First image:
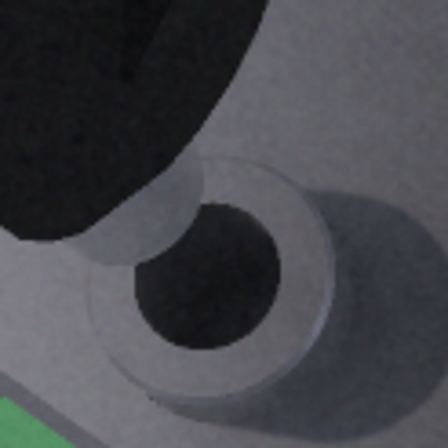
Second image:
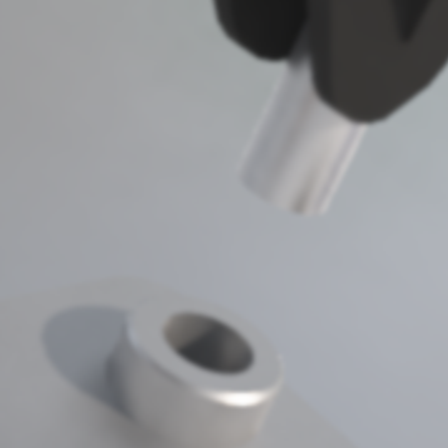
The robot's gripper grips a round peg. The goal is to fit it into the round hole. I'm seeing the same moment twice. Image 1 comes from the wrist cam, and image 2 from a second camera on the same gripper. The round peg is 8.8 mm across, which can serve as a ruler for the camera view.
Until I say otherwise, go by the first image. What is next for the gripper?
It's lined up and straight, so push it straight in.
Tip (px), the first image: (124, 185)
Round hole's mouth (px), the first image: (206, 275)
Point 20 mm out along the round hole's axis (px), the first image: (102, 165)
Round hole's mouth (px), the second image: (208, 342)
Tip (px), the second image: (281, 188)
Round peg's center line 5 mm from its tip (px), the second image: (304, 140)
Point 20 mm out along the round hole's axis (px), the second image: (297, 156)
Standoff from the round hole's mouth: 16.6 mm
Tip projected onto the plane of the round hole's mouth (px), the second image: (207, 342)
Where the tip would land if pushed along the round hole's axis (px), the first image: (207, 274)
